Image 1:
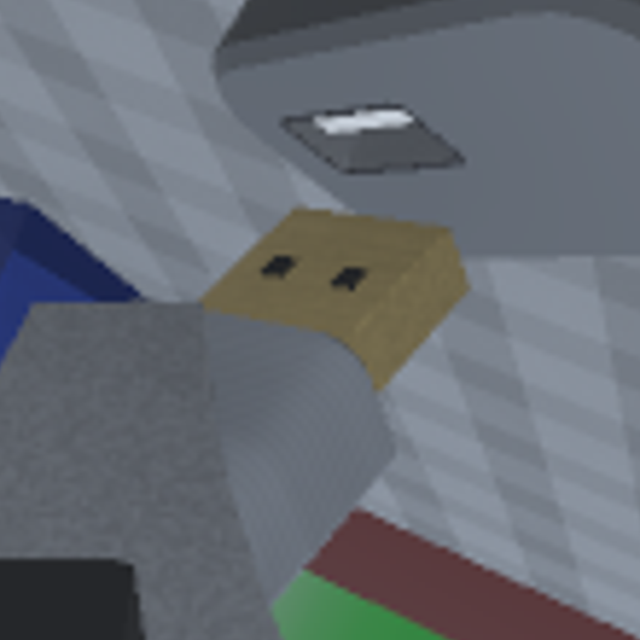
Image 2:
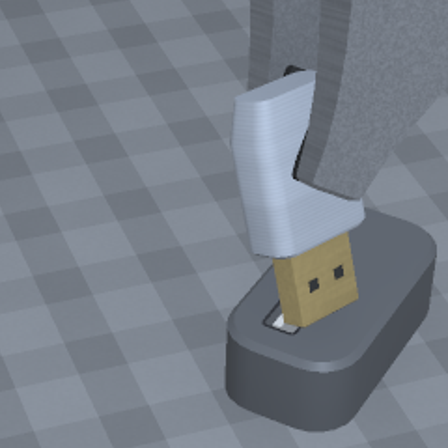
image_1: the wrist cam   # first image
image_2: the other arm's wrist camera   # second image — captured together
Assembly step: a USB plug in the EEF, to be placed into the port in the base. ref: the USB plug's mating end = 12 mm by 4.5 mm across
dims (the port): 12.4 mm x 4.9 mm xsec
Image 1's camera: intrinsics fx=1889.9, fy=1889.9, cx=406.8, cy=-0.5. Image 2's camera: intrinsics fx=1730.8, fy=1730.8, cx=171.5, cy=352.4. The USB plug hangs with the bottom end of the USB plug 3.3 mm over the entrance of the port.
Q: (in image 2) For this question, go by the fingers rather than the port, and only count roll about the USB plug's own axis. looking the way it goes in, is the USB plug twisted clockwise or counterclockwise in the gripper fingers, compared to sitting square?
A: counterclockwise
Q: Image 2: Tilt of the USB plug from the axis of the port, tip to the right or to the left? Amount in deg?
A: 13.7° right
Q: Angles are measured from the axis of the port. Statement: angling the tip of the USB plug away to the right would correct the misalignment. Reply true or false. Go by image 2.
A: false
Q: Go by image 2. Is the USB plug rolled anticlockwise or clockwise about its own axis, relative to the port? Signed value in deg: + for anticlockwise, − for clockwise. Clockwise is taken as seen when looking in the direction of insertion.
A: -18.2
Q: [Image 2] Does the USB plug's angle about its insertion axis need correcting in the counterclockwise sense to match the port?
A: Yes.
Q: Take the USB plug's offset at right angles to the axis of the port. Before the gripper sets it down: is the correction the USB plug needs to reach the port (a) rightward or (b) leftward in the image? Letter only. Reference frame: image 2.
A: b
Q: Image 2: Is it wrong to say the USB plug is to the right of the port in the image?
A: No
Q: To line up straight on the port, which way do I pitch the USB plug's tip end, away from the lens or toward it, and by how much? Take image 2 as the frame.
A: Away from the lens, 17.2°
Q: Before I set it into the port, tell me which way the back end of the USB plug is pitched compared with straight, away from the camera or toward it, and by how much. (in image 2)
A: Away from the camera by 17.2°
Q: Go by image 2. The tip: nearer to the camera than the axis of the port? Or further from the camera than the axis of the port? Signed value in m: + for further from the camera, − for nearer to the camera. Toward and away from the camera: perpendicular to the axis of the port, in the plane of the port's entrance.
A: -0.0049
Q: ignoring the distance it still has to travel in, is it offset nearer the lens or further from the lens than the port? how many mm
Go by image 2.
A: nearer the lens, 4.9 mm
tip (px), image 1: [382, 244]
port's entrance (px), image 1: [369, 141]
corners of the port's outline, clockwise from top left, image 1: [284, 123], [399, 108], [461, 159], [342, 170]
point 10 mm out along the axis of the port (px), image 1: [286, 289]
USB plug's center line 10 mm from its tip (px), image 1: [280, 351]
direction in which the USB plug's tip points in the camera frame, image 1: [0.55, -0.51, 0.66]
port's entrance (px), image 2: [296, 306]
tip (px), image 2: [321, 311]
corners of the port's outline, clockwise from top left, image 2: [300, 279], [328, 289], [292, 333], [264, 323]
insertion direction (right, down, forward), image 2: [-0.01, 0.76, 0.65]
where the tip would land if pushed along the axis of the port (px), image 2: [320, 328]
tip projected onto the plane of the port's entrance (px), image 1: [407, 197]
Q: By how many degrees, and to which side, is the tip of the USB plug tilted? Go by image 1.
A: 12.5° to the right
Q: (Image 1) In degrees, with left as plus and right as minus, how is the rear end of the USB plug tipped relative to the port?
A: +12.5°
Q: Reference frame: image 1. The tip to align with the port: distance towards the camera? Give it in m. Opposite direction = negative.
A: 0.0052
